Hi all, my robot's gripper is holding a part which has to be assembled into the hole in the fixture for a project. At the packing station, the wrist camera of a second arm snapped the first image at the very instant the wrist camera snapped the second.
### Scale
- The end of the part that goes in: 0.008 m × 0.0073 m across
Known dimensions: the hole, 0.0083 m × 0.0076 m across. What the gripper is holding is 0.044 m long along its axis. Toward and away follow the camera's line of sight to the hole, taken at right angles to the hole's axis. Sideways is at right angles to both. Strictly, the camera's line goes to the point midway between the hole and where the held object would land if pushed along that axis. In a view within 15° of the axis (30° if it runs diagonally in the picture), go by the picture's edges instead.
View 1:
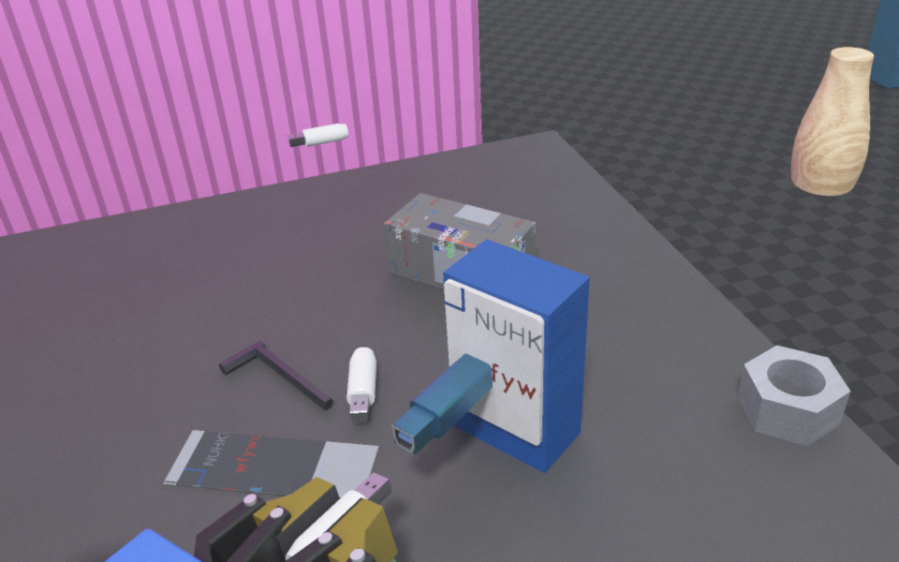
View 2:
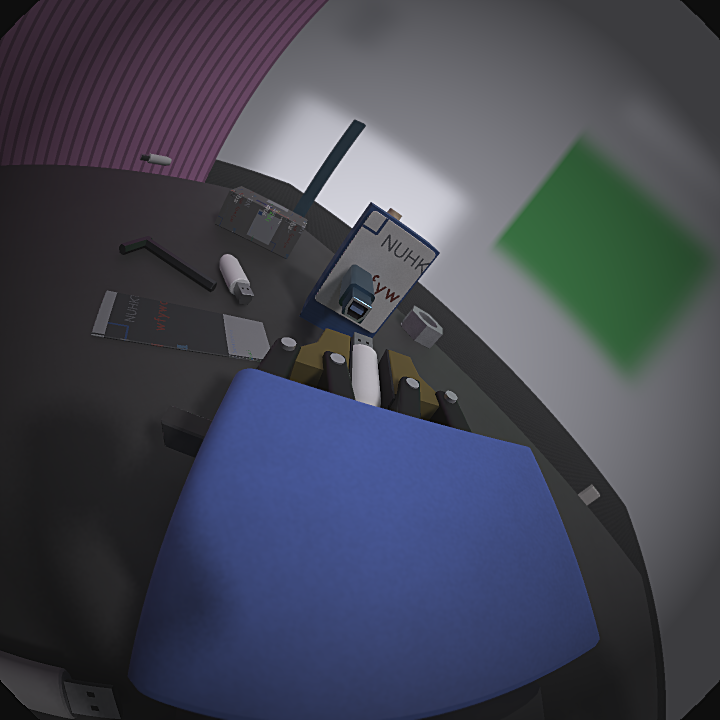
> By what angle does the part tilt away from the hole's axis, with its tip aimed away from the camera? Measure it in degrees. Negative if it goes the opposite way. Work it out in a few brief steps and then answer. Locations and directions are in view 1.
Tip at (383, 482)
10 mm back along its center line: (365, 500)
If it were straight, that would be at (365, 500)
The difference has a component of 0.0 px nearer to the camera
At about 1.21 px/mm, that's 0.0 / 1.21 = 0.0 mm
Its rear end leans asin(0.0 / 10) = 0° that way
Answer: 0

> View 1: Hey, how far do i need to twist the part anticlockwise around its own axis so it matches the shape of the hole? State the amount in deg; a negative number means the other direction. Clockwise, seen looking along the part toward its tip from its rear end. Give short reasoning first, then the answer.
Across its tip, its midline runs from (376, 479) to (391, 486)
Matched to the hole, that would run from (375, 477) to (391, 487)
So it's rolled about 12° anticlockwise
Answer: -12

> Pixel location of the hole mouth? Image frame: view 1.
(403, 440)

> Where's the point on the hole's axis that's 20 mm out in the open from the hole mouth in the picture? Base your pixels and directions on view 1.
(368, 472)

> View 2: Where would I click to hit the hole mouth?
(356, 310)

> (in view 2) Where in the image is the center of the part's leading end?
(360, 341)

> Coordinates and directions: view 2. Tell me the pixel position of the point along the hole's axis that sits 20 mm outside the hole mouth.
(356, 331)

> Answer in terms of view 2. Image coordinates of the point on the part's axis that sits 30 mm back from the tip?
(360, 386)

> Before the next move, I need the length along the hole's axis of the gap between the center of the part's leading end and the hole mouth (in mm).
17.6 mm

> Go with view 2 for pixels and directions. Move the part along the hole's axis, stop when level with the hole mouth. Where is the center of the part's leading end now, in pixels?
(360, 323)

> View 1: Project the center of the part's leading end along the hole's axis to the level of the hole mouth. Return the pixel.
(414, 453)
